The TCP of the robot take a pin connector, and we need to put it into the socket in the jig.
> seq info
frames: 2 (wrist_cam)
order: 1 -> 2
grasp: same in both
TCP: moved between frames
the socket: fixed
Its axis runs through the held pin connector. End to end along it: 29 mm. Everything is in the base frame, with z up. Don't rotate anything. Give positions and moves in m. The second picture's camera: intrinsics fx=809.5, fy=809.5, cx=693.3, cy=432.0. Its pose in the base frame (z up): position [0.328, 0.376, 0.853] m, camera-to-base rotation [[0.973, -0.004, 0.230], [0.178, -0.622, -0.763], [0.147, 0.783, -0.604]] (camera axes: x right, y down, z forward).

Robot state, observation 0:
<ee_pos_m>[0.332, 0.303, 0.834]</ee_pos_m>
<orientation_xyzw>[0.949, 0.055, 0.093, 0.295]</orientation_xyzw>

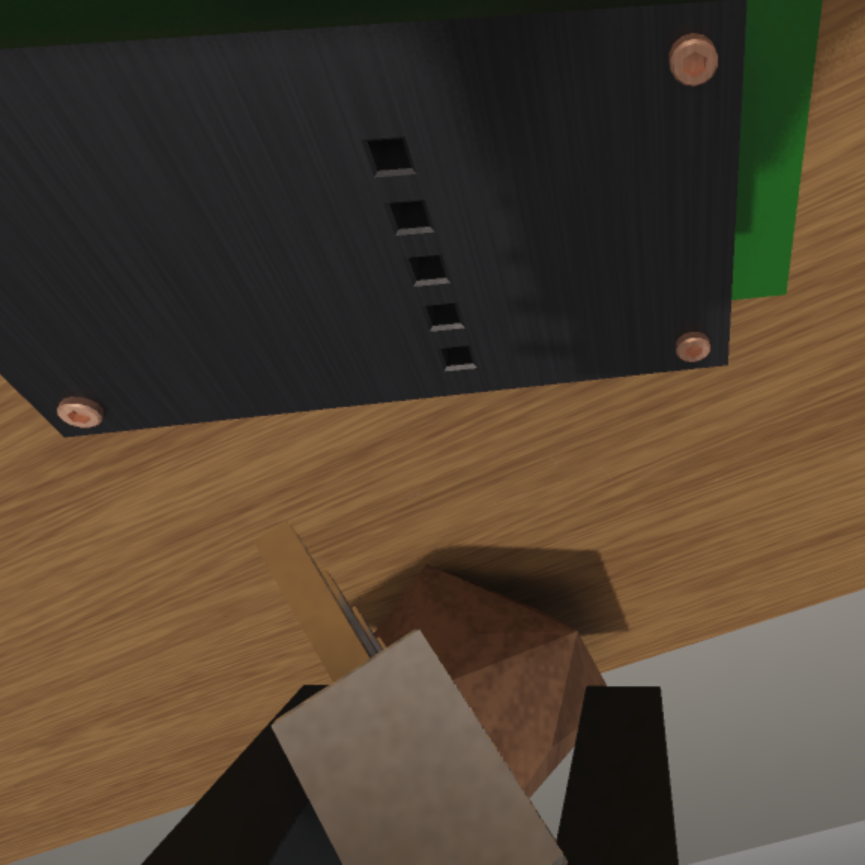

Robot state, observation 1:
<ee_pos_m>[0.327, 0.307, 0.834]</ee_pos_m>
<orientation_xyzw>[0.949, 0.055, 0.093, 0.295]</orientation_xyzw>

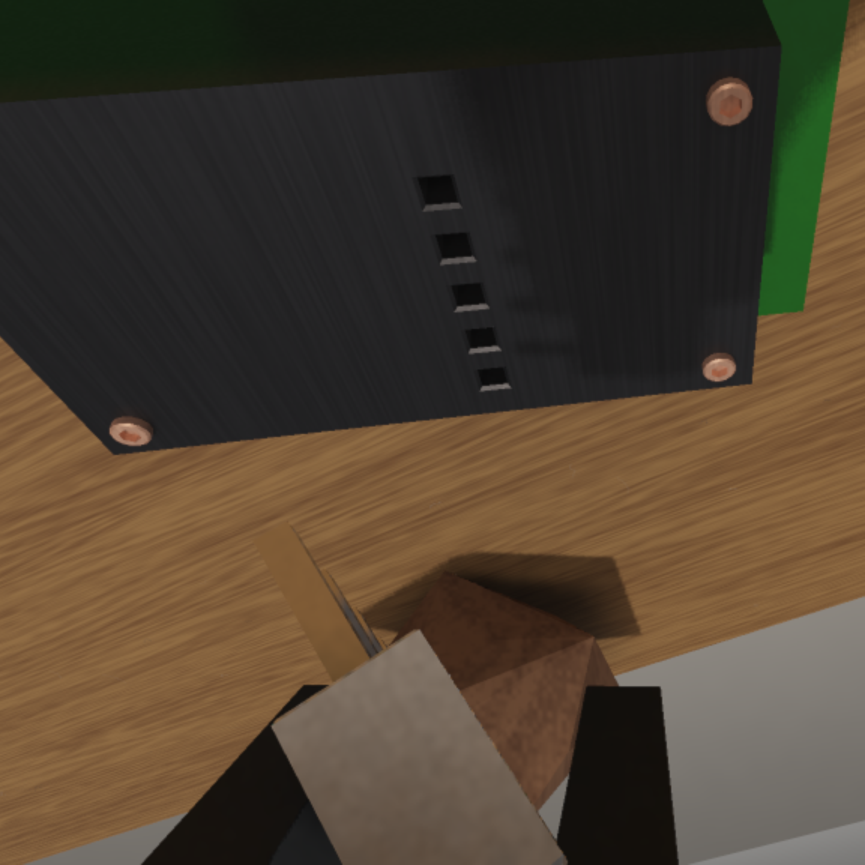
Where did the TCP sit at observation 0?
[0.332, 0.303, 0.834]

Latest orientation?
[0.949, 0.055, 0.093, 0.295]

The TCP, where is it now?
[0.327, 0.307, 0.834]
